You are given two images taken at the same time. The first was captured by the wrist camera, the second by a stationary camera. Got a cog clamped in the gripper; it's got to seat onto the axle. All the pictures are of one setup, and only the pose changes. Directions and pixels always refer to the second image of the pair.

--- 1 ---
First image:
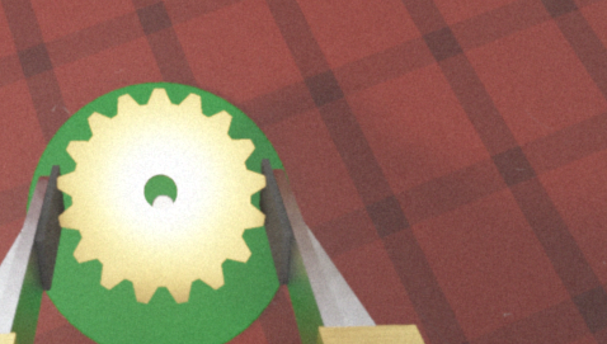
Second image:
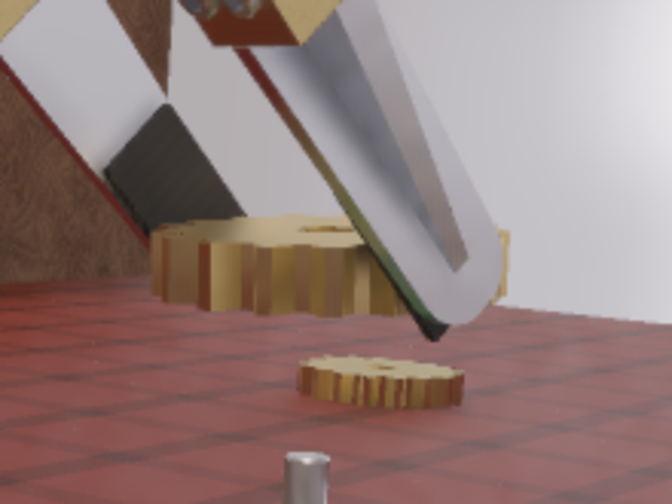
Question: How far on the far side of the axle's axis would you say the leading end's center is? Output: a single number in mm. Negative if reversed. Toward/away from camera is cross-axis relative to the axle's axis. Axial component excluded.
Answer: 1.4
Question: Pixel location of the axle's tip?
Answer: [307, 455]
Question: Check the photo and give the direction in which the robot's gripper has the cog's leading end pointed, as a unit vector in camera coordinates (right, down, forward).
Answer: [0.01, 0.96, 0.29]

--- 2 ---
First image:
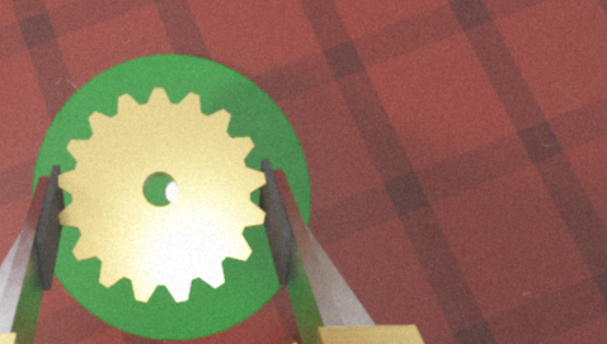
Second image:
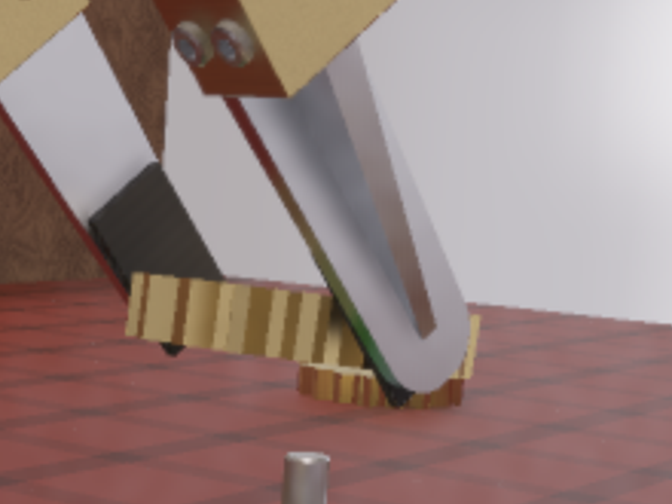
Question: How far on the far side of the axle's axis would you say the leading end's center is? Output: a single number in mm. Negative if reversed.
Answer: 3.4
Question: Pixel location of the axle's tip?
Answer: [307, 455]
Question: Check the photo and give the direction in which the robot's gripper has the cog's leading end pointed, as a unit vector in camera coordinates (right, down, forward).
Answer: [-0.12, 0.98, 0.17]
